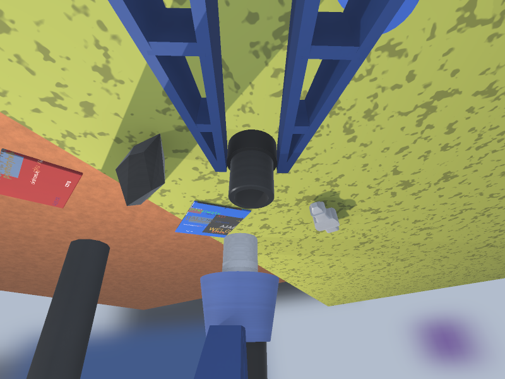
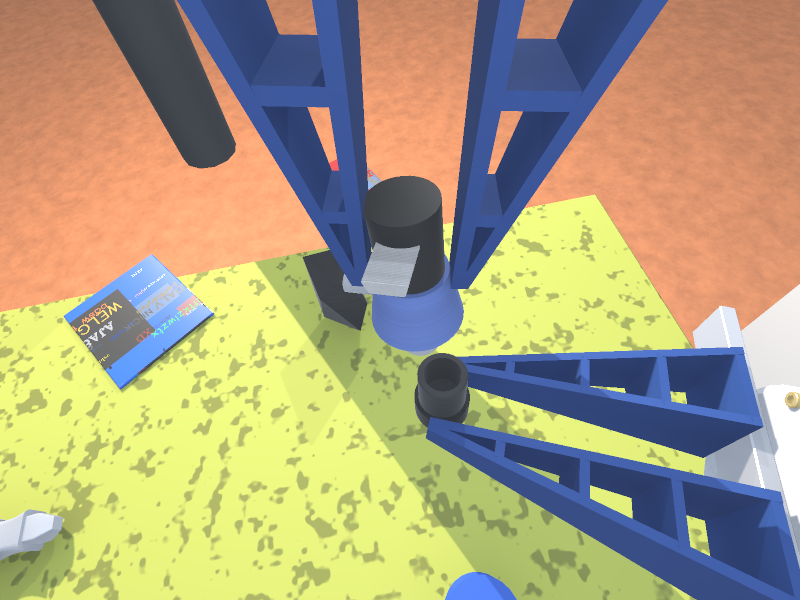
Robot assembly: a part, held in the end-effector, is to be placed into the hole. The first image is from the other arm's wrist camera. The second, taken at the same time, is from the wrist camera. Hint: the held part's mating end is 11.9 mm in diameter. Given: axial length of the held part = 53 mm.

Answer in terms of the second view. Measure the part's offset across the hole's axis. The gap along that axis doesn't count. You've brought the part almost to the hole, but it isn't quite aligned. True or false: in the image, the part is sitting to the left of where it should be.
True

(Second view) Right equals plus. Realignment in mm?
6.7 mm

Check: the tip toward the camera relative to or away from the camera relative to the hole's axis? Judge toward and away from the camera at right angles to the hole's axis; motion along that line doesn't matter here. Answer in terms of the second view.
away

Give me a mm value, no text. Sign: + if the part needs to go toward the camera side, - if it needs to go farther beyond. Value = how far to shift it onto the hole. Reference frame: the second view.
5.1

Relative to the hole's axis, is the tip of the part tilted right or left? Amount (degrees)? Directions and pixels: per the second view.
right, 3°

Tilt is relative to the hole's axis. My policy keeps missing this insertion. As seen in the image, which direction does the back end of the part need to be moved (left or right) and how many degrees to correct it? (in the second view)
Right, 3 degrees
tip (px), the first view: (240, 238)
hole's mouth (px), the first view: (251, 198)
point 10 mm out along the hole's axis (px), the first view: (250, 224)
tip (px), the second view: (421, 340)
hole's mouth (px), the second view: (442, 374)
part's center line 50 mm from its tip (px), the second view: (403, 211)
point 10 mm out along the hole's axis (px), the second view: (443, 357)
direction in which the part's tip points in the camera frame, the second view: [0.11, 0.61, 0.79]
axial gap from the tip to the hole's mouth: 12.1 mm
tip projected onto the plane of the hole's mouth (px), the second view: (421, 360)
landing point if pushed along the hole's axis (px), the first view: (241, 208)

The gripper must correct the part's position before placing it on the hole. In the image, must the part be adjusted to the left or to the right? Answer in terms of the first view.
To the right
